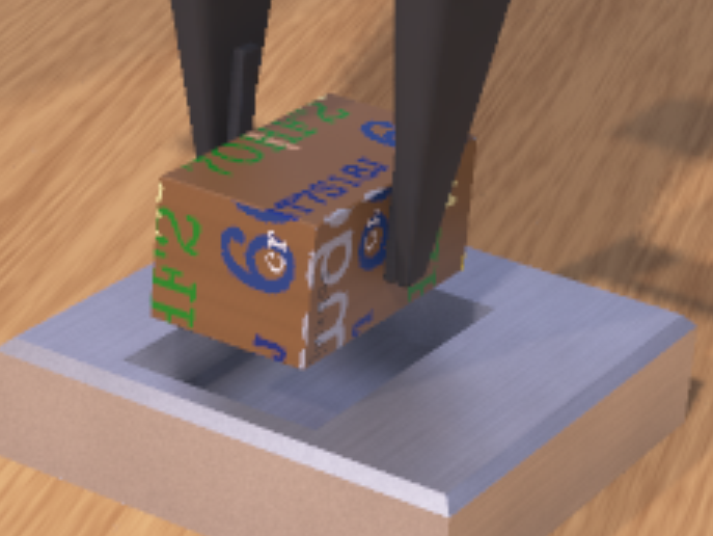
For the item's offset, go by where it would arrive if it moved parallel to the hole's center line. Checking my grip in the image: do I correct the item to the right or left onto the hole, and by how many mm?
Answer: Right, 1.0 mm
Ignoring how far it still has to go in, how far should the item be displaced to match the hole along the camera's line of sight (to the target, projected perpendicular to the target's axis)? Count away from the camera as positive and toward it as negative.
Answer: +2.9 mm
